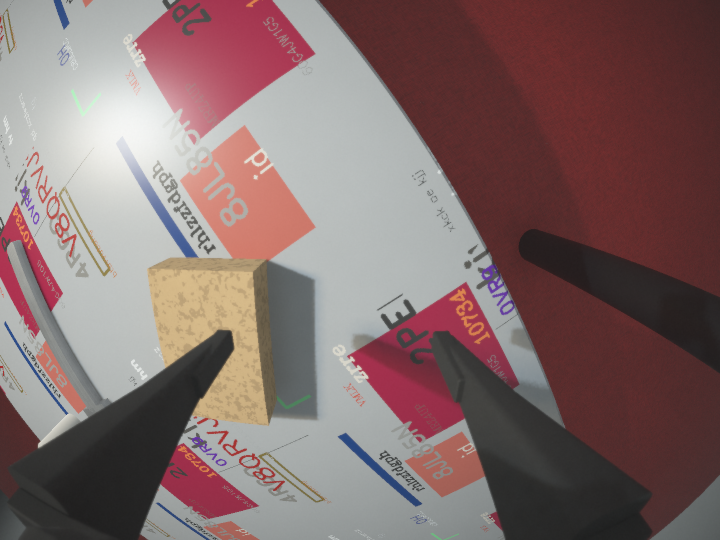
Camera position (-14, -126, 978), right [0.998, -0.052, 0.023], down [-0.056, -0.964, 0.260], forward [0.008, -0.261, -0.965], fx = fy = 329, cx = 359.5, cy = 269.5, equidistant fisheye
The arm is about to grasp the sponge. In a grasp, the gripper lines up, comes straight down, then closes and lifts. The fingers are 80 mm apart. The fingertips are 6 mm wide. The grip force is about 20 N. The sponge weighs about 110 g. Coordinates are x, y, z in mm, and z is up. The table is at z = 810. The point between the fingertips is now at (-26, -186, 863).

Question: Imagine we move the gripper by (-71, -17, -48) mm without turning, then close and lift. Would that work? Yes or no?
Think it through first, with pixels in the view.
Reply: Open fingertips: (160, 328) and (282, 334)
Their height above the table: 6 mm
Way in: clear.
The fingers overlap it by 20 mm from their tips.
Width at the pads: 59 mm
Once gripped, the pads press on it head-on.
Weight: about 110 g
Center of mass: (215, 343), 3 mm horizontally from the middle of where it's gripped
The pads can hold that.
Answer: Yes

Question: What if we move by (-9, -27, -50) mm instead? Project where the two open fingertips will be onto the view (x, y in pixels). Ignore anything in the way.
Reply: (256, 342) and (395, 344)

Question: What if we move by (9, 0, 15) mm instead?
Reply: (243, 357) and (464, 356)

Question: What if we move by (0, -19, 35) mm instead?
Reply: (215, 431) and (450, 434)

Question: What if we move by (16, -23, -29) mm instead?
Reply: (290, 354) and (447, 352)
